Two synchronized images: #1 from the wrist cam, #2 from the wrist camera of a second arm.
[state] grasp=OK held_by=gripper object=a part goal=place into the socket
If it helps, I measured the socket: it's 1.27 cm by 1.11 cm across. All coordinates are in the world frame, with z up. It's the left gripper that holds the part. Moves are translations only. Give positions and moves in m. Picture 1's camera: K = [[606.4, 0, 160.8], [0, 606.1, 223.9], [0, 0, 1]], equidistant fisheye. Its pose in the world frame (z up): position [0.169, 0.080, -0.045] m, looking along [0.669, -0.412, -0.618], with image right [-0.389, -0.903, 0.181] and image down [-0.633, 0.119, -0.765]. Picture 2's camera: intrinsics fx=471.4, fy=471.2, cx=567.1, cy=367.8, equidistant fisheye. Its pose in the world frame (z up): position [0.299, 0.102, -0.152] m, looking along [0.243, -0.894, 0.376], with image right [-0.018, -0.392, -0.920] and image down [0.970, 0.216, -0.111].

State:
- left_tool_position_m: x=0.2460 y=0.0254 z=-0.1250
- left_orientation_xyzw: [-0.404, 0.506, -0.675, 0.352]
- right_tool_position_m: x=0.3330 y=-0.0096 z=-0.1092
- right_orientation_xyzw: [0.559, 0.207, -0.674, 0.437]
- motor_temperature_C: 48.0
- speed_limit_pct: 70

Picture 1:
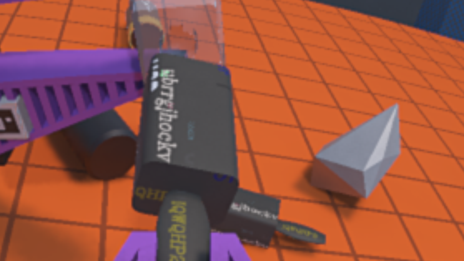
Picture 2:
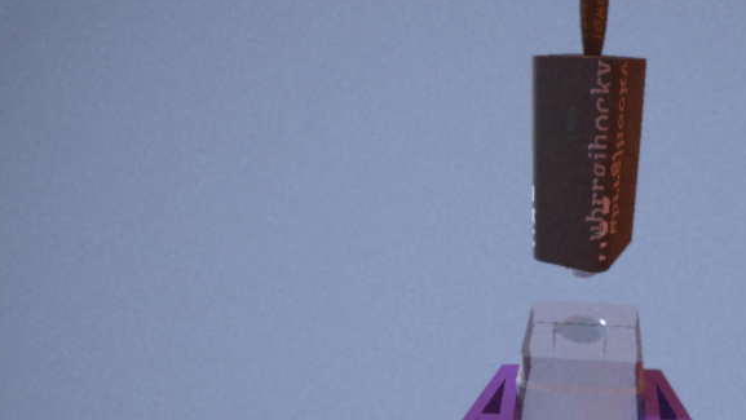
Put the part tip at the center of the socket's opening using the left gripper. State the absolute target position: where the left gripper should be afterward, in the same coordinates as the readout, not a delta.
x=0.2598 y=0.0218 z=-0.1239
